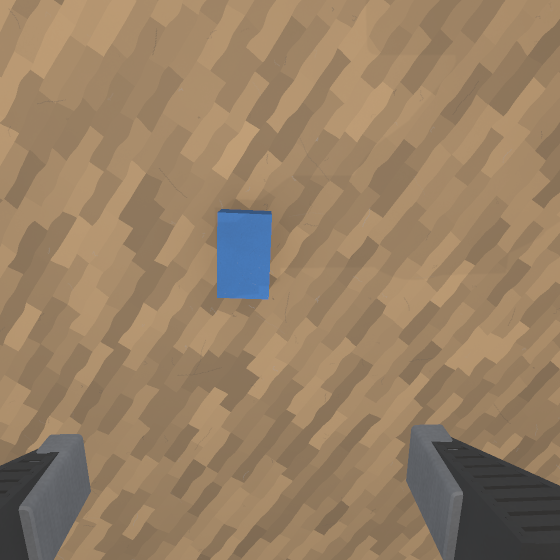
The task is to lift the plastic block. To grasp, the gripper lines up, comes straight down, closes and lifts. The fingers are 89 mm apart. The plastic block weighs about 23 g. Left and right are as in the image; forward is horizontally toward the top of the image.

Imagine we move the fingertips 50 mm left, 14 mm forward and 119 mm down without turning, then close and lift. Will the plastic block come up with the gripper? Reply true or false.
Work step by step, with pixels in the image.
Open fingertips: (85, 292) and (247, 290)
Their height above the table: 7 mm
Way in: a finger hits the plastic block at (261, 280).
Answer: false
